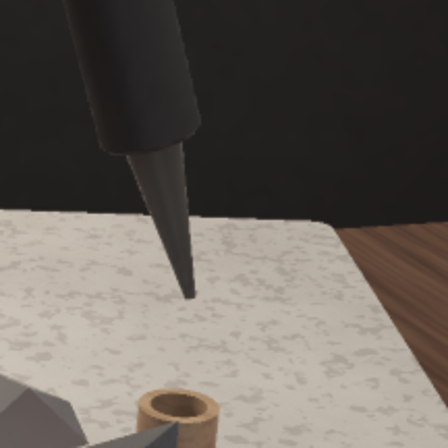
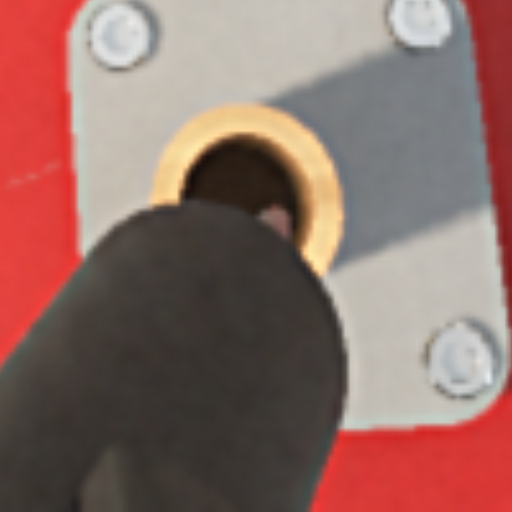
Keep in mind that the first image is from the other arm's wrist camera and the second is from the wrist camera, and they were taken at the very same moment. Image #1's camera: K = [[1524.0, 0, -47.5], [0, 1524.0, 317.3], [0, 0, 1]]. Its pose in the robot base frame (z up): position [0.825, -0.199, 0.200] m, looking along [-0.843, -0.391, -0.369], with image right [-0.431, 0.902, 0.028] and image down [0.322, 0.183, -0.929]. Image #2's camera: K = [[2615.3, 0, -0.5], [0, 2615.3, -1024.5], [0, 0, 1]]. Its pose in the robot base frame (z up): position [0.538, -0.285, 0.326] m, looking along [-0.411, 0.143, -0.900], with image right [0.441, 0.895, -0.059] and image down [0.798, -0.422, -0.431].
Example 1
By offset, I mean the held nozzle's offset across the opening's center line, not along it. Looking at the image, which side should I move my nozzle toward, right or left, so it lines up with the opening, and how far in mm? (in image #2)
Left, 2 mm
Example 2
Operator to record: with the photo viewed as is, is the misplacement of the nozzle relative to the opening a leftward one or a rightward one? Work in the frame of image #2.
Rightward
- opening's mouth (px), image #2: (246, 206)
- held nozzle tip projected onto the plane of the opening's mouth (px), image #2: (265, 223)
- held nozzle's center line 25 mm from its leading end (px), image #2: (226, 313)
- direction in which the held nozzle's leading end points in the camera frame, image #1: [0.27, 0.89, 0.35]
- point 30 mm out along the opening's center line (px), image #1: (191, 271)
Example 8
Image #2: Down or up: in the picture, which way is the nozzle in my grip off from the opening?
down
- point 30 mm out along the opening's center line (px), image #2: (256, 203)
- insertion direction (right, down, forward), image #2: [0.06, 0.43, 0.90]
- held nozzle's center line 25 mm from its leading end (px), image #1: (162, 183)
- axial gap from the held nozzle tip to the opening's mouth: 25 mm
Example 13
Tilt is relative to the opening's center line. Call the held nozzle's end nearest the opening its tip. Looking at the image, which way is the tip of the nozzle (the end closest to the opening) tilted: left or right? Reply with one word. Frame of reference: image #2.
right
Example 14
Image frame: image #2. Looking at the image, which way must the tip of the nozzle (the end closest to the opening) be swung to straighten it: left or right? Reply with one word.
left
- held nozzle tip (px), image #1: (190, 297)
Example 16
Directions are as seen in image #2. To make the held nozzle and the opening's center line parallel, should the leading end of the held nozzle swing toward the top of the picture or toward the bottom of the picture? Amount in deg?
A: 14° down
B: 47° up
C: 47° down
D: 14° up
A
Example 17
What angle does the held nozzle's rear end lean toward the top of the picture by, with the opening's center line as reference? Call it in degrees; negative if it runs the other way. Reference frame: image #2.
-14
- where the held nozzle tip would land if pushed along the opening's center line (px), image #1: (180, 409)
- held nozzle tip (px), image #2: (276, 223)
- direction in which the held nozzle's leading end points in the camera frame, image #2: [0.24, 0.19, 0.95]
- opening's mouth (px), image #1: (178, 405)
